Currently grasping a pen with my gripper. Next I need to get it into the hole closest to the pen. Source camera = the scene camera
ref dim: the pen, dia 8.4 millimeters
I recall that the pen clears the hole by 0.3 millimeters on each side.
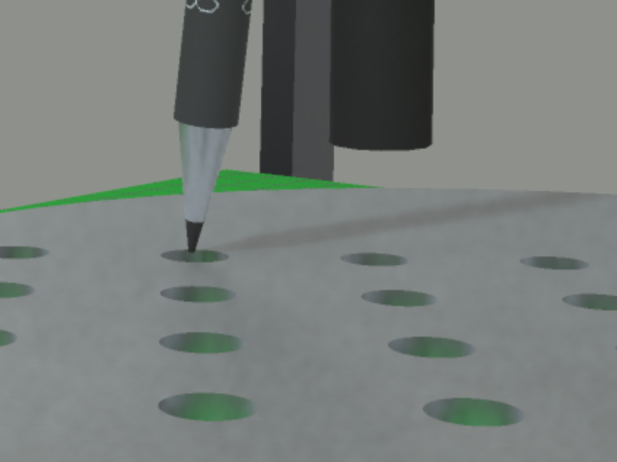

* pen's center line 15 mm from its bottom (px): (203, 140)
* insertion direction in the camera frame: [-0.02, 1.00, 0.06]
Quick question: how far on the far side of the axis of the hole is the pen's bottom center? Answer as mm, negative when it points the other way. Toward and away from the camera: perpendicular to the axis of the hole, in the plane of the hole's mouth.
+2
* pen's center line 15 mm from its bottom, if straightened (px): (193, 137)
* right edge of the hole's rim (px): (229, 256)
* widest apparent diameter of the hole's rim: 68 px
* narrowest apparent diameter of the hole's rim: 13 px
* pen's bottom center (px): (191, 251)
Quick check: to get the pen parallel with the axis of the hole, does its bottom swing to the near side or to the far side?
near side
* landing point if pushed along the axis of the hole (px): (191, 253)
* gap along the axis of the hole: 0 mm
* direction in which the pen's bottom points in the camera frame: [-0.10, 0.98, 0.18]
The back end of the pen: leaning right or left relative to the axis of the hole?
right
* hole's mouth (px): (194, 255)
